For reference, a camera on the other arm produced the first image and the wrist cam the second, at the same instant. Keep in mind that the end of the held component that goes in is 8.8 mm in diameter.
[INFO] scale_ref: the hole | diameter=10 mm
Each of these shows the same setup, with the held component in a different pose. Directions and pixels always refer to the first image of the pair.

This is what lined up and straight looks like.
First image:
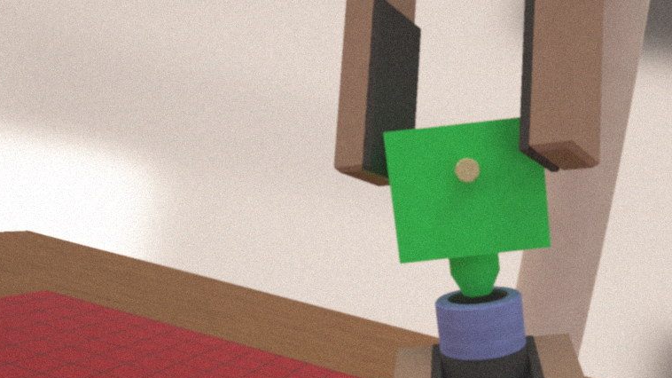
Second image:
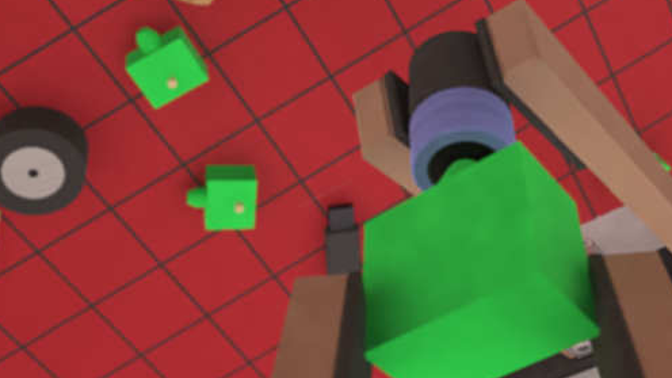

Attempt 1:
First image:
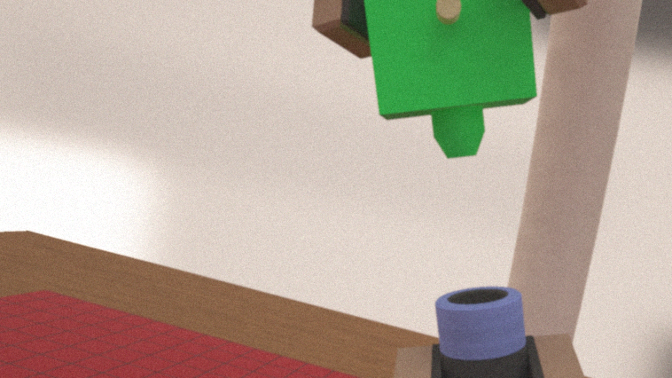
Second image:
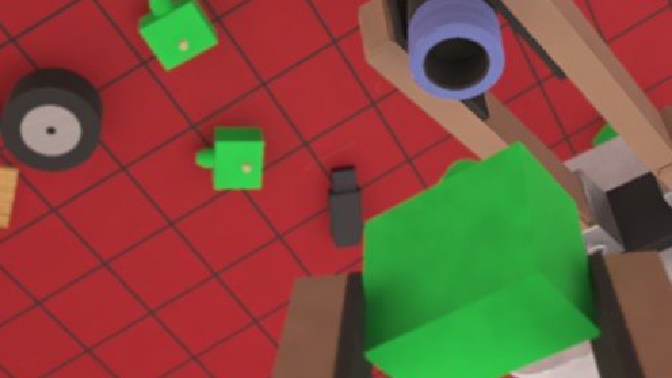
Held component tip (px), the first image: [461, 157]
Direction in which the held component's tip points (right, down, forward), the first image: [0.11, 0.98, 0.17]
